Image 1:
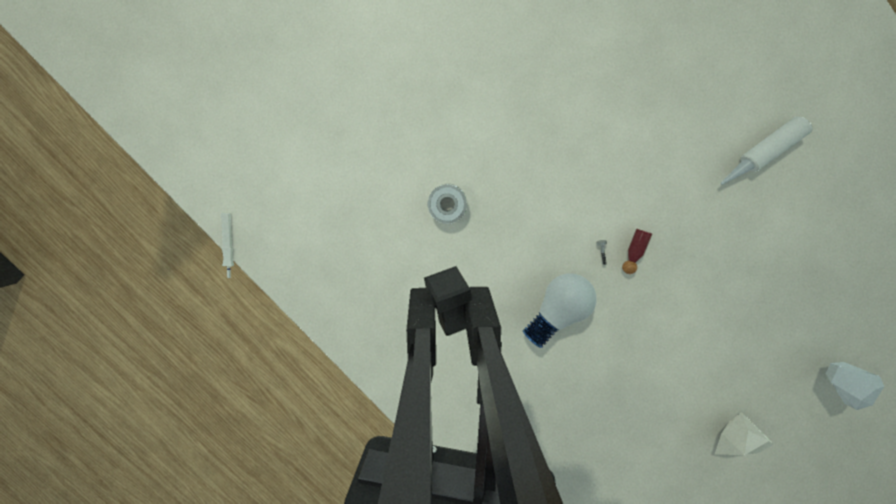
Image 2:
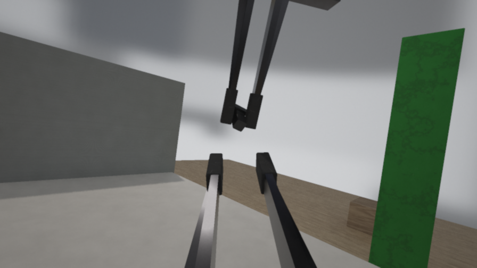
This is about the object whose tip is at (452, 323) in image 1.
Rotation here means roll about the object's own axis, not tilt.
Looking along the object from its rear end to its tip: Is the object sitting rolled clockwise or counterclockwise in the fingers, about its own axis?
Counterclockwise
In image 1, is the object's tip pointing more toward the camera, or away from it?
Away
